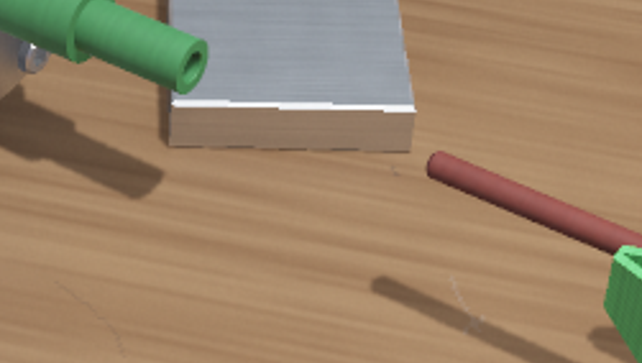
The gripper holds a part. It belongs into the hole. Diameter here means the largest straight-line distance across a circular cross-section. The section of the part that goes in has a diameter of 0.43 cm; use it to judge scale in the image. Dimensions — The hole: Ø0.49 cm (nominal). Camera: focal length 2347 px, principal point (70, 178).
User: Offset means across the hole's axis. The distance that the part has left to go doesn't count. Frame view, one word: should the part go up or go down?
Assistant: down
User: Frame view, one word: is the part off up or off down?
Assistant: up
